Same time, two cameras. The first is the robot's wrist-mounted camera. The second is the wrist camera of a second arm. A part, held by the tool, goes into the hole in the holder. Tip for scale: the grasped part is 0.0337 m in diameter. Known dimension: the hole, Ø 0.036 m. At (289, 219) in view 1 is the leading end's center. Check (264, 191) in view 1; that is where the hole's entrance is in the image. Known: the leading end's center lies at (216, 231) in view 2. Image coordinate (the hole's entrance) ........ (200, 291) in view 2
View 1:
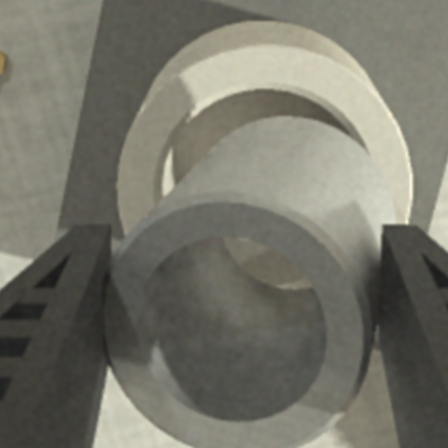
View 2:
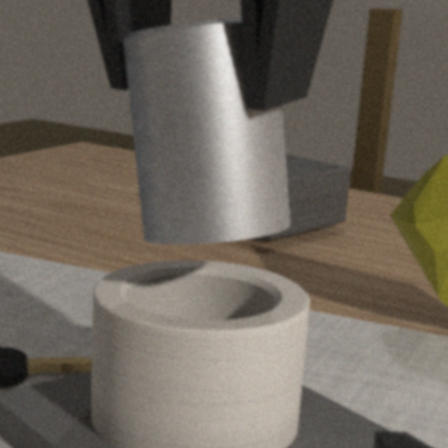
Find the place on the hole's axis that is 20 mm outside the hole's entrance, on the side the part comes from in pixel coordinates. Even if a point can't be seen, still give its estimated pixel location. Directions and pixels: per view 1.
(266, 227)
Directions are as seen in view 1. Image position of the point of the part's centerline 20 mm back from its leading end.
(267, 260)
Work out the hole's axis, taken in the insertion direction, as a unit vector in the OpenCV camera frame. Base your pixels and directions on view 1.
[0.00, -0.19, 0.98]
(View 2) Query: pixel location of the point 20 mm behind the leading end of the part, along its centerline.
(208, 144)
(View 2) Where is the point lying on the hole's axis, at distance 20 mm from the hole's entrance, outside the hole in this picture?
(205, 210)
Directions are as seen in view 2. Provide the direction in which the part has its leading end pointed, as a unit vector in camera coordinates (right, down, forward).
[0.11, 0.97, 0.21]
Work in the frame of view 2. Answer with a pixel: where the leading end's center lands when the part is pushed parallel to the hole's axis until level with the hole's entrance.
(212, 295)
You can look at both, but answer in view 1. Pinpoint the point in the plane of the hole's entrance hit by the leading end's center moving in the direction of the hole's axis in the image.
(286, 192)
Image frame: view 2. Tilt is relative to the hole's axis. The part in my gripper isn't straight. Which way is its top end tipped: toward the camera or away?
Away from the camera.
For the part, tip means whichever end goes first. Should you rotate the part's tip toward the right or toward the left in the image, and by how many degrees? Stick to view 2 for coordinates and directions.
Toward the left, 8°
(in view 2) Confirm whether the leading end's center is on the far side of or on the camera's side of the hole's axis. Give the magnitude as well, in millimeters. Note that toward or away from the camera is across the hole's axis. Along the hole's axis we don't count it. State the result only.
2 mm to the camera's side
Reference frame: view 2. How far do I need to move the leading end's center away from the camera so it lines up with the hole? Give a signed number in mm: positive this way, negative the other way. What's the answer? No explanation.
2
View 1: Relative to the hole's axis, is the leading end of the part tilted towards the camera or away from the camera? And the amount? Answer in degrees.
2° away
